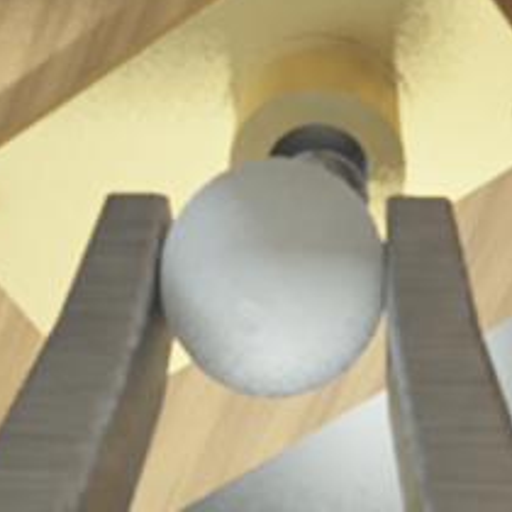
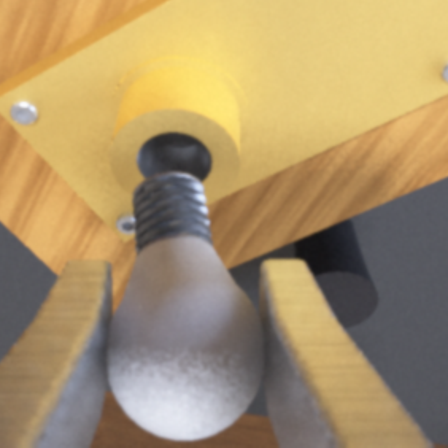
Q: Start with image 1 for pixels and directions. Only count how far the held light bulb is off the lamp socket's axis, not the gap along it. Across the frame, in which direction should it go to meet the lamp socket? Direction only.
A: left
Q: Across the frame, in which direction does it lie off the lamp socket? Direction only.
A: right
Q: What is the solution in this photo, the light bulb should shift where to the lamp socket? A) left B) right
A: A
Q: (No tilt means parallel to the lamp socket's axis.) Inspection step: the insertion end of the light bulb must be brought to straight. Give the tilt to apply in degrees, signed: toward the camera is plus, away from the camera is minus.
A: 13°
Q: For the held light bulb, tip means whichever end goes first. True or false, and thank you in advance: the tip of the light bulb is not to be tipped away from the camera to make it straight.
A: True
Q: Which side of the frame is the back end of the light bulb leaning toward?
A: Left
